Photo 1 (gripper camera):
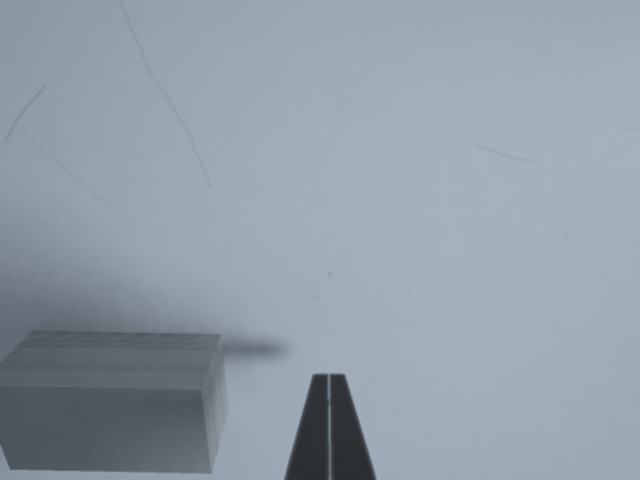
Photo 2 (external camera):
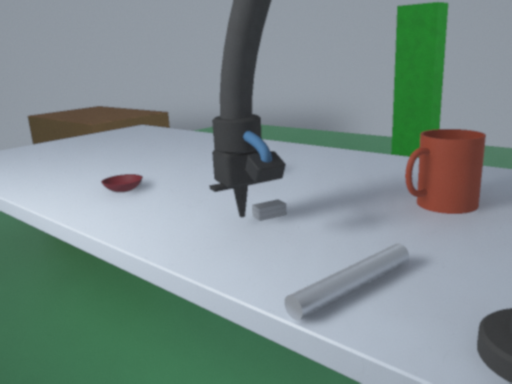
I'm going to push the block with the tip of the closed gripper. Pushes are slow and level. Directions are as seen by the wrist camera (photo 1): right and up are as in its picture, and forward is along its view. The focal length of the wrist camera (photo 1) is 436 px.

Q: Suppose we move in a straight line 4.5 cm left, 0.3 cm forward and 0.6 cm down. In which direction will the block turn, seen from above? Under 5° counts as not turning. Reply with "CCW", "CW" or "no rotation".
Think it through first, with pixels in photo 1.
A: The push goes from [328, 380] to [137, 402].
In photo 1, it goes mostly left.
The center of mass is at [119, 399]. Projected to the push's height, it's at [116, 403].
The push's line passes through the center of mass.
Pushing left, through the center of mass, slides it with almost no turn.
Answer: no rotation
